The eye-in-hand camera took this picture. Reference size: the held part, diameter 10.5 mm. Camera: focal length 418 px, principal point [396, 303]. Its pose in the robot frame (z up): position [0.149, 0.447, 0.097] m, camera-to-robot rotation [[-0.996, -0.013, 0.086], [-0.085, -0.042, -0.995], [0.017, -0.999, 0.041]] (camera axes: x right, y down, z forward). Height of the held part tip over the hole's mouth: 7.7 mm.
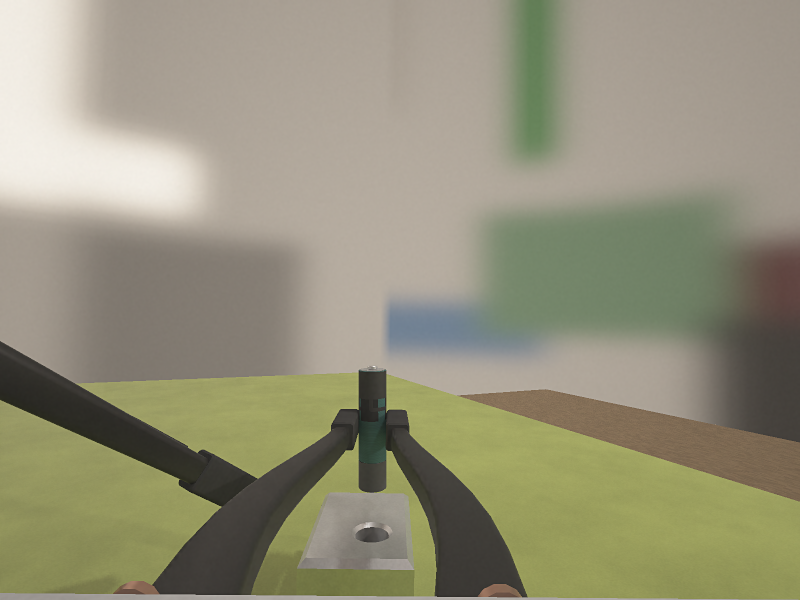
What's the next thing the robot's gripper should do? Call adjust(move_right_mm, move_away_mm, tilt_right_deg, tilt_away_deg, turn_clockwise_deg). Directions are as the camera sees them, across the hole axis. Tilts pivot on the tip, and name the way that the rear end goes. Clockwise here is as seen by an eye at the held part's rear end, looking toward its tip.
adjust(0.1, -17.2, 1, 1, 0)
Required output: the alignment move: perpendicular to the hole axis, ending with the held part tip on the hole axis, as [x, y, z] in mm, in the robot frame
[-2.4, 17.0, 0.0]
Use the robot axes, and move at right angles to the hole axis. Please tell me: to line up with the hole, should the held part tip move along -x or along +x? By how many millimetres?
-x, 2 mm
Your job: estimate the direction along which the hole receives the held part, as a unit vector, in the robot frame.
[0.00, 0.00, -1.00]
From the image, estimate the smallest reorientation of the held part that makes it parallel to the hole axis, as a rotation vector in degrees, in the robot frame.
[1, -1, 0]
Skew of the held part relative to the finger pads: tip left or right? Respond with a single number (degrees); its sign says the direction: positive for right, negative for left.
1.2
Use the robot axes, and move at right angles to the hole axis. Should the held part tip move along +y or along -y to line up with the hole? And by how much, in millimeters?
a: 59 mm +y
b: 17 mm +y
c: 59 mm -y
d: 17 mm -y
b
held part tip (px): [372, 487]
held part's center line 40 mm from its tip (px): [372, 379]
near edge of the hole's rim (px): [371, 540]
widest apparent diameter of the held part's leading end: 27 px
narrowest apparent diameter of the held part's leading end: 11 px
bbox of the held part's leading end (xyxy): [359, 482, 386, 493]
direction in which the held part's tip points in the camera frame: [0.00, 1.00, -0.03]
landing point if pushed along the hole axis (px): [372, 508]
